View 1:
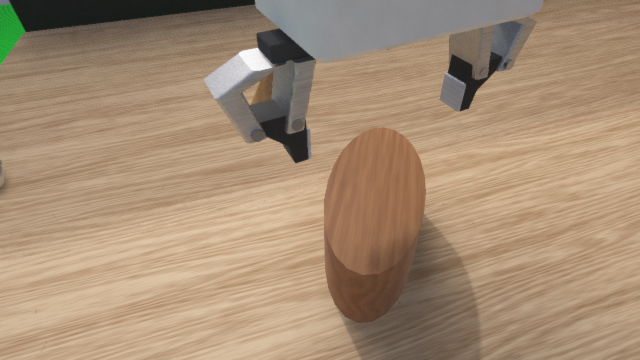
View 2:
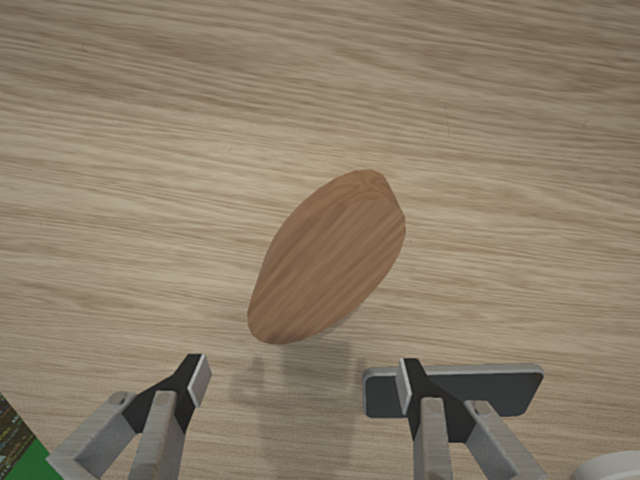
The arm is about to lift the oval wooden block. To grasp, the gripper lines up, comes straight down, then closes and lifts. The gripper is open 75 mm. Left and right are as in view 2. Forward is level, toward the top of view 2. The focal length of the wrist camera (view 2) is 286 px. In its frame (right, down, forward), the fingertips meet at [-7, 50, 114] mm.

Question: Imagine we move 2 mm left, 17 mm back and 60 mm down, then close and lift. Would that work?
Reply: Yes

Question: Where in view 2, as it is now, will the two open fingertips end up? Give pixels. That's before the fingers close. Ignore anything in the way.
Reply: [247, 293] and [370, 295]

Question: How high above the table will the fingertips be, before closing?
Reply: 24 mm

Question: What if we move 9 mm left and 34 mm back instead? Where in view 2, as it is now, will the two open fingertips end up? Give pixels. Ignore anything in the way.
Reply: [205, 408] and [367, 413]

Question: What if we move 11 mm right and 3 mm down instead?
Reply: [238, 358] and [423, 362]
